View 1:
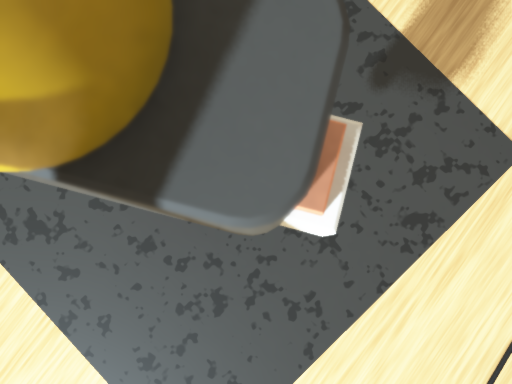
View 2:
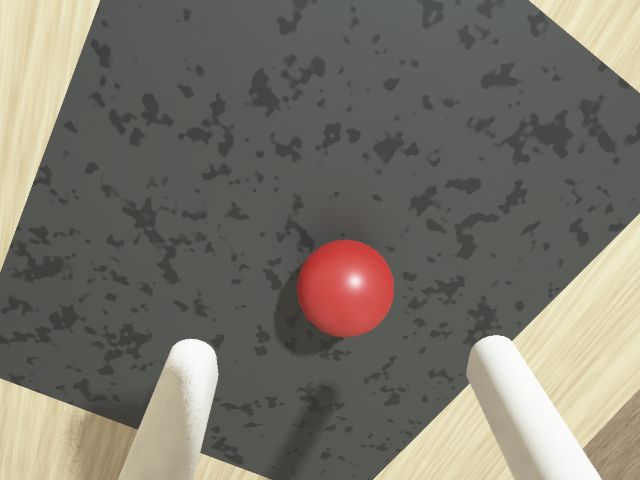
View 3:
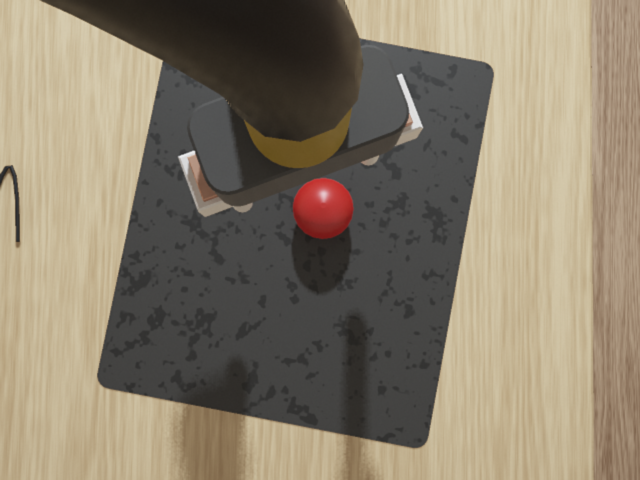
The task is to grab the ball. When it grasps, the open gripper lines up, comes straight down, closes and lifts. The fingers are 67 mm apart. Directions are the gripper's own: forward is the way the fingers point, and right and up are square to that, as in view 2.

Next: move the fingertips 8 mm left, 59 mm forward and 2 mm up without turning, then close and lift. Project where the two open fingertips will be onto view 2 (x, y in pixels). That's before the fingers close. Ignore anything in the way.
(223, 251) and (396, 250)

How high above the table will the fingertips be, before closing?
23 mm

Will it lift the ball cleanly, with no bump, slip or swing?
No

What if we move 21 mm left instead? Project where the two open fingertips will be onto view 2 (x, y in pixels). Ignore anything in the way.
(139, 363) and (390, 360)

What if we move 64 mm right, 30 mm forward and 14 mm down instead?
(423, 330) and (613, 328)

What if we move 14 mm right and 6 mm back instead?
(269, 379) and (528, 375)
